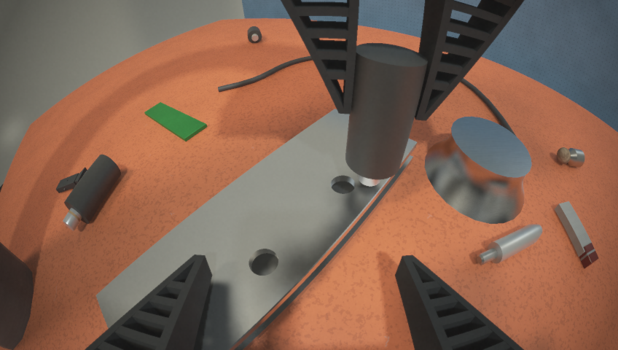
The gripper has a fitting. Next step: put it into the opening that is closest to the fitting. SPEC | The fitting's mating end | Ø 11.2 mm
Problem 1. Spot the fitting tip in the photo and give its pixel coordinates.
[369, 177]
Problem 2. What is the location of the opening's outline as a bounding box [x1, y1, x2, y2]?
[330, 175, 355, 193]
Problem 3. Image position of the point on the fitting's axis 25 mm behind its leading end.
[378, 134]
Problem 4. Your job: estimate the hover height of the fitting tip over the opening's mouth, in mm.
3
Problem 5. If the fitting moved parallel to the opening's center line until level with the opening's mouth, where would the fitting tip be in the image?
[368, 182]
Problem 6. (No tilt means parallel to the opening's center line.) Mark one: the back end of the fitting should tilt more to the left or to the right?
left
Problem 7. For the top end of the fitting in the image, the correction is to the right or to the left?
left
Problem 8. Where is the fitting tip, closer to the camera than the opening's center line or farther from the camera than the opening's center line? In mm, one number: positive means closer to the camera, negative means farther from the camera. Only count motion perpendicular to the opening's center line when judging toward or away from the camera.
-3
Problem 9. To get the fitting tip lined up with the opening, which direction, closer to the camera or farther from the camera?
Closer
